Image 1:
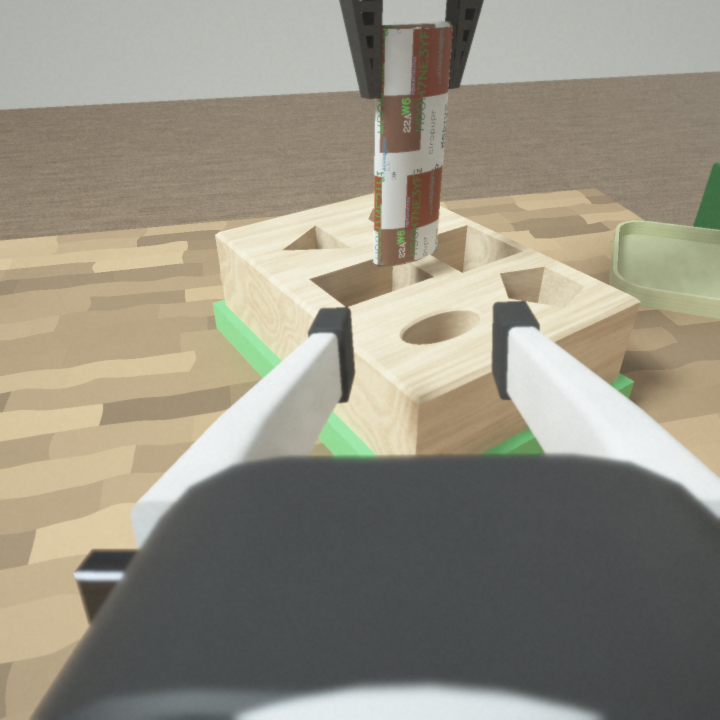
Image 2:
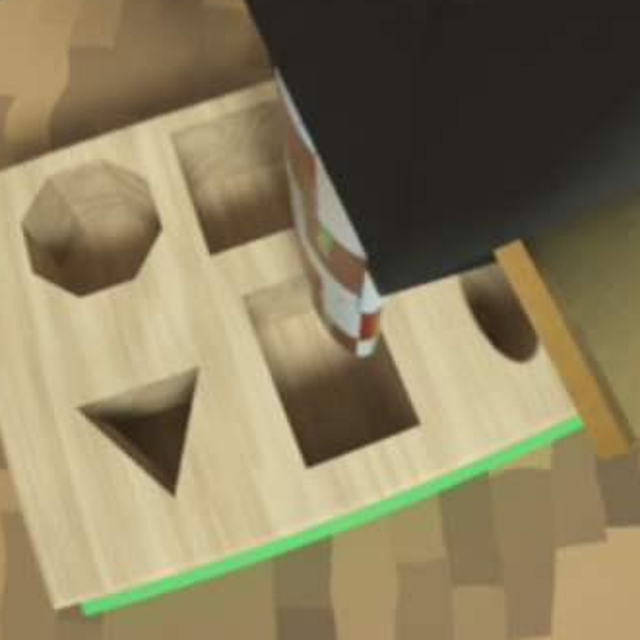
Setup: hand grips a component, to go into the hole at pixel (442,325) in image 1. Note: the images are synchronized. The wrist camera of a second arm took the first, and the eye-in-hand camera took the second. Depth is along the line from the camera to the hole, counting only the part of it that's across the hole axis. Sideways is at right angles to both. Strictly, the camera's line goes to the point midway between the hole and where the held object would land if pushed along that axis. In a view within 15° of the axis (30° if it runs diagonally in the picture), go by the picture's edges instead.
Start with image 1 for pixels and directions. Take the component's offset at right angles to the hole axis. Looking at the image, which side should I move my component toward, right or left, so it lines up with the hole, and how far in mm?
Right, 17 mm
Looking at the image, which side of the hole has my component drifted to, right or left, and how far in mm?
Left, 17 mm
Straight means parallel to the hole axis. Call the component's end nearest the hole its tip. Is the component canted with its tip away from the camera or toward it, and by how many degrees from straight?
Tip toward the camera, 3°
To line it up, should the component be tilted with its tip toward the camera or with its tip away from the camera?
Tilt it 3° with its tip away from the camera.
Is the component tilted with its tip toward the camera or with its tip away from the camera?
It's tilted 3° with its tip toward the camera.
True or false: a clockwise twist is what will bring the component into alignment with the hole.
True
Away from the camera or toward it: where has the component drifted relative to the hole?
Away from it
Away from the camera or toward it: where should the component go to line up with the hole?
Toward it
